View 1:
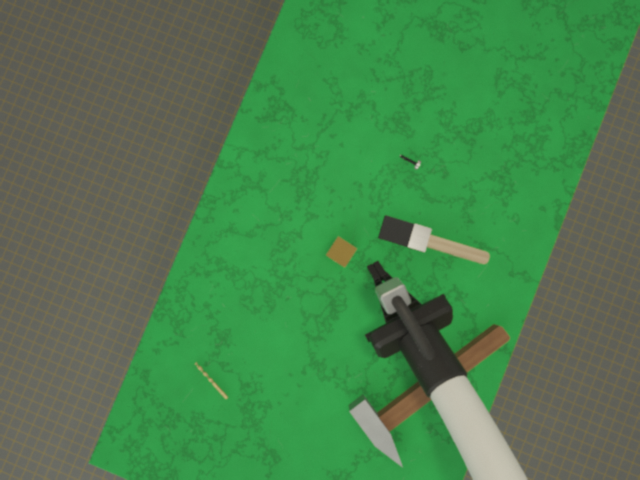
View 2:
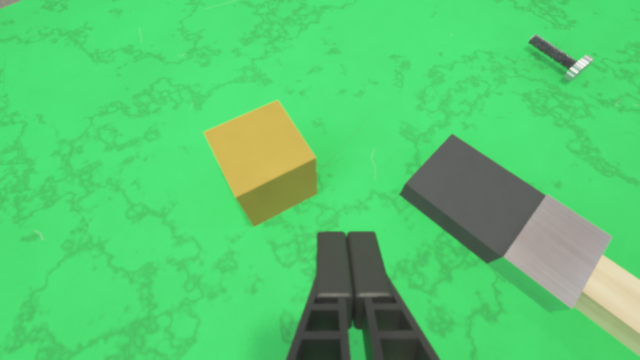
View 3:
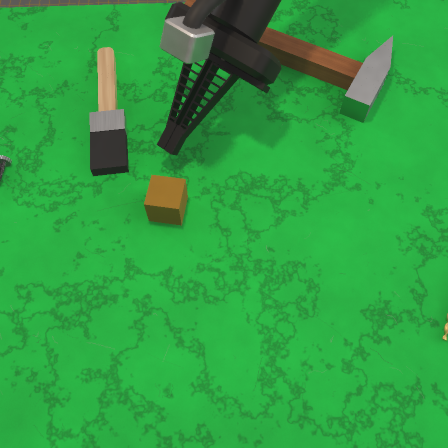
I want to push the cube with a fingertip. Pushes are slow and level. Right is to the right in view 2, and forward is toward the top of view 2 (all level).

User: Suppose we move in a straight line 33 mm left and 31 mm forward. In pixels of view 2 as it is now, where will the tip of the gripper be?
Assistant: (255, 165)

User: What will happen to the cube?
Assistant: It slides, and turns clockwise by about 30° (seen from above).
